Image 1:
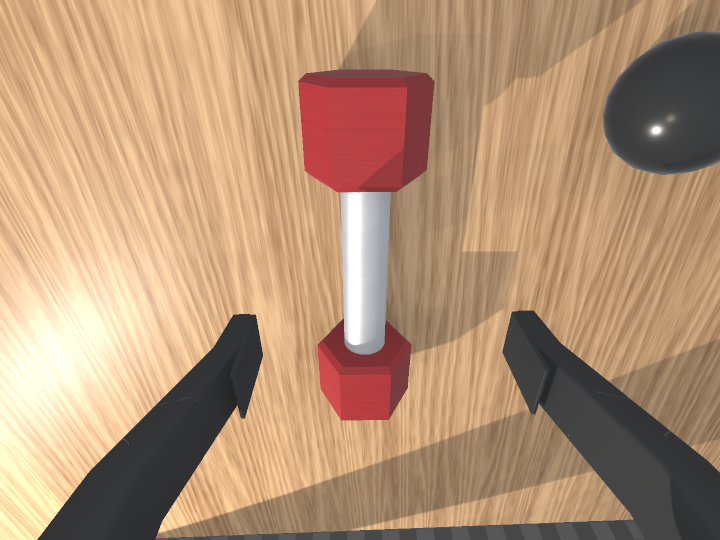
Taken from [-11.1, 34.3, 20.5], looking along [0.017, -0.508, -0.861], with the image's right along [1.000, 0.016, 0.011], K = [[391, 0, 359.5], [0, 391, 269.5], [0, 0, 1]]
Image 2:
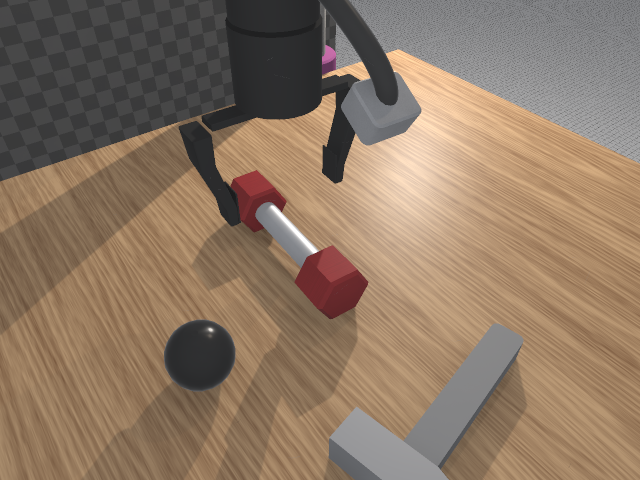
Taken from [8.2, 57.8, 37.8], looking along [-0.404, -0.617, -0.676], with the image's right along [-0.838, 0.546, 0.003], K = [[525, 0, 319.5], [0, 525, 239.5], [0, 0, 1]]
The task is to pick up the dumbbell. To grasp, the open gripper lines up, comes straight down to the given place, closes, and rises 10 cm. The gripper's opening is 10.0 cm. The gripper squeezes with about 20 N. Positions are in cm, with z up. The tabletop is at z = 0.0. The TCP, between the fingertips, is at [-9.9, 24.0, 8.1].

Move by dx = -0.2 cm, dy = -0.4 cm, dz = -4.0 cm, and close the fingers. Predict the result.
The fingers miss it, and close on air.

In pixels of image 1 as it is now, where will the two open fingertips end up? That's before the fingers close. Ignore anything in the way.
[272, 288] and [473, 286]

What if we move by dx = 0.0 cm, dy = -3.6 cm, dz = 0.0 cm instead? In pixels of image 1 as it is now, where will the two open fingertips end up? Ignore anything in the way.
[268, 396] and [490, 393]

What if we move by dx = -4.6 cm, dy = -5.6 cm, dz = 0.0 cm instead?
[176, 425] and [387, 422]

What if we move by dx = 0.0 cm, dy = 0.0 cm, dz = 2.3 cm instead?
[246, 377] and [527, 373]

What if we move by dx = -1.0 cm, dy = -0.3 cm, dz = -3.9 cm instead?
[257, 289] and [459, 286]
